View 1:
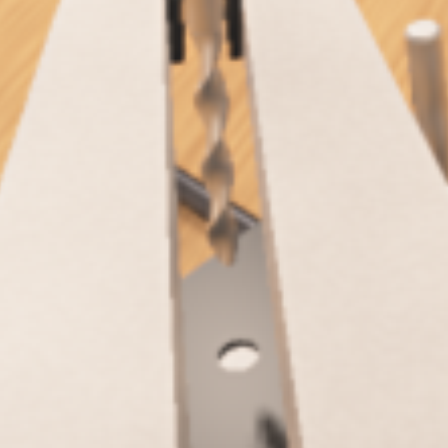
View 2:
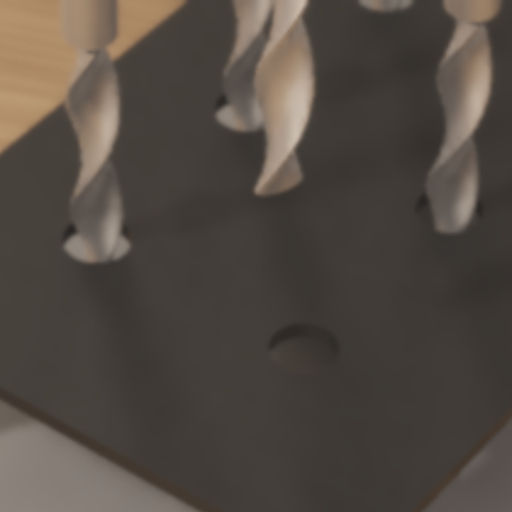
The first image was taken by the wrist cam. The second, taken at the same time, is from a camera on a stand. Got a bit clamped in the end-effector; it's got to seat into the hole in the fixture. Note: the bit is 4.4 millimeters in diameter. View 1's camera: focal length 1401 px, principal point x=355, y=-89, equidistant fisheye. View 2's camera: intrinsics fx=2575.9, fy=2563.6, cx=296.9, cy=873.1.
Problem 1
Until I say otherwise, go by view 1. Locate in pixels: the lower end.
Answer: x=223, y=255

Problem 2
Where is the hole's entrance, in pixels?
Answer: x=238, y=354

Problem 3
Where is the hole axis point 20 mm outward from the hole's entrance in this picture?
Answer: x=212, y=249

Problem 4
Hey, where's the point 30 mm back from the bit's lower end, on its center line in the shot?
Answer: x=209, y=74

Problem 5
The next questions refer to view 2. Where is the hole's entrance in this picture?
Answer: x=304, y=348

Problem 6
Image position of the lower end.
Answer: x=278, y=183

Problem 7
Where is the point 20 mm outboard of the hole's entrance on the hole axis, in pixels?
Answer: x=314, y=151

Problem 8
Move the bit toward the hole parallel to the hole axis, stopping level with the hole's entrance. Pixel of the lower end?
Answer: x=272, y=344

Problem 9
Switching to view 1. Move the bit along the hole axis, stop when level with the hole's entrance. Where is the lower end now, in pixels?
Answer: x=244, y=341

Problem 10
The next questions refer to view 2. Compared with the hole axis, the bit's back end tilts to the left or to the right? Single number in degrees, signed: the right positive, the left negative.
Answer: +1

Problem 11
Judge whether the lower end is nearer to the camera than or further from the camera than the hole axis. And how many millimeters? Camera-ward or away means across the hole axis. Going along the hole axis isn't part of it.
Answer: 0 mm

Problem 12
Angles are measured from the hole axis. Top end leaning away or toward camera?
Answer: away

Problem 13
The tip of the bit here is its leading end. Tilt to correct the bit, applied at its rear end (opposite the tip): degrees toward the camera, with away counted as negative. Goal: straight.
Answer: 7°

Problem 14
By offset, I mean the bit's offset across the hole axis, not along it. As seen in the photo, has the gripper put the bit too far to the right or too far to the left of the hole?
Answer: It has put it too far to the left.

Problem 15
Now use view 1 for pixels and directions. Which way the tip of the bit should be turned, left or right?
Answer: It should be turned to the right.
